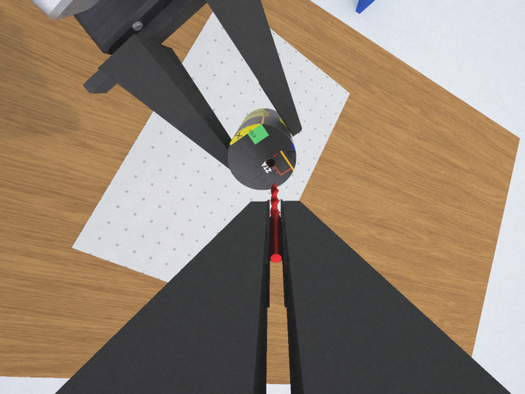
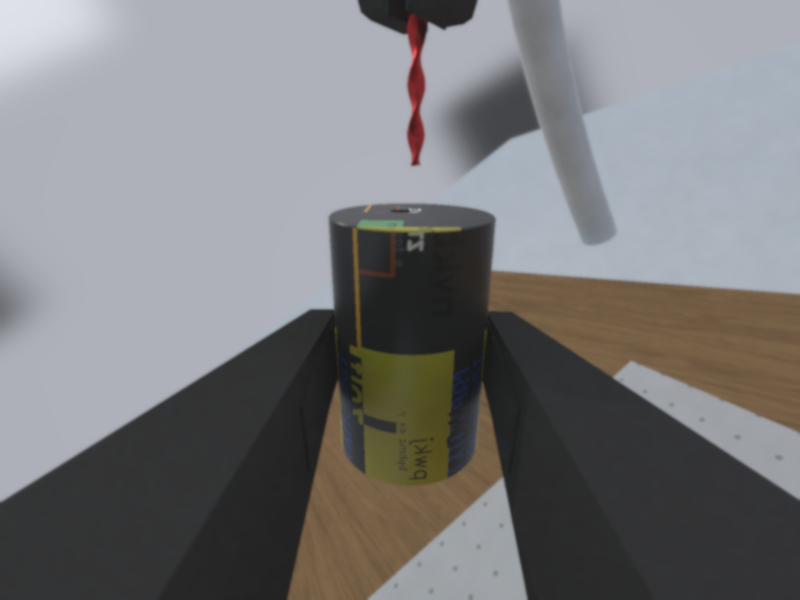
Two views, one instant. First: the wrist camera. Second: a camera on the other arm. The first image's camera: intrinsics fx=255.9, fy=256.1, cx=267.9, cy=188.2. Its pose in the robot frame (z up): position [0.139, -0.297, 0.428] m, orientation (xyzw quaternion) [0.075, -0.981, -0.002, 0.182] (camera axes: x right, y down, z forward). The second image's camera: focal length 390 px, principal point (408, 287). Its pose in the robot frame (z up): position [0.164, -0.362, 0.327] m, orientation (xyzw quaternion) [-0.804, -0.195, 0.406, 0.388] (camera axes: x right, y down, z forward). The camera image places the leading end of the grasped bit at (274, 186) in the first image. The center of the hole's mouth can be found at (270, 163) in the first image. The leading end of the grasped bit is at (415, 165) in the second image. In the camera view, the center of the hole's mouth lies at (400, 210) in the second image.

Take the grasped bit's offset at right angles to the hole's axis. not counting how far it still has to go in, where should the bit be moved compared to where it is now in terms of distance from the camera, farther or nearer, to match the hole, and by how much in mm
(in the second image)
nearer, 8 mm
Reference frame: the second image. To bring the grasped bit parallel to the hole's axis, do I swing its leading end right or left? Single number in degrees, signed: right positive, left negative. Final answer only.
0
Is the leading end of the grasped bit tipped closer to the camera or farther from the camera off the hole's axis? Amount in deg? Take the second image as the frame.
0°
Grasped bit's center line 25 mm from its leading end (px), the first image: (275, 212)
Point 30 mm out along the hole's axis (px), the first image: (270, 188)
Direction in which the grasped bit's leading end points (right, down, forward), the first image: [0.02, -0.41, 0.91]
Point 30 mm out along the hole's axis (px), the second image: (400, 54)
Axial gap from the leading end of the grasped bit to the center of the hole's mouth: 9 mm
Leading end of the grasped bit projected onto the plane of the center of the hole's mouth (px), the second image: (414, 205)
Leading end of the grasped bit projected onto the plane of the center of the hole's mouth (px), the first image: (274, 179)
